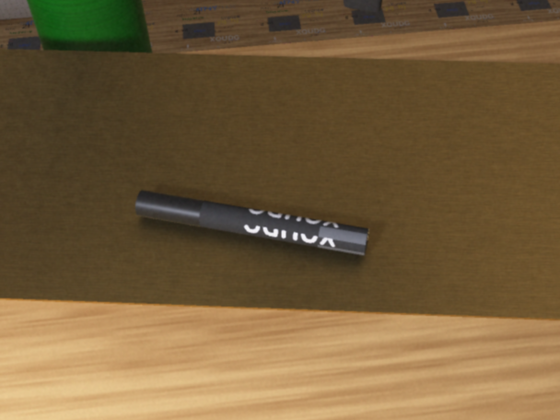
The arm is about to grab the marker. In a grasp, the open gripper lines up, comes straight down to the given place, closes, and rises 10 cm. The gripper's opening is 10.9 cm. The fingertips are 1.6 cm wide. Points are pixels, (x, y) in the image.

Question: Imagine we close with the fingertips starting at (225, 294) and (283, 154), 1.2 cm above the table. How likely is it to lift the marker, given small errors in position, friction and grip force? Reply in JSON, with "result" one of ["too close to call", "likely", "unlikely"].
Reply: {"result": "too close to call"}
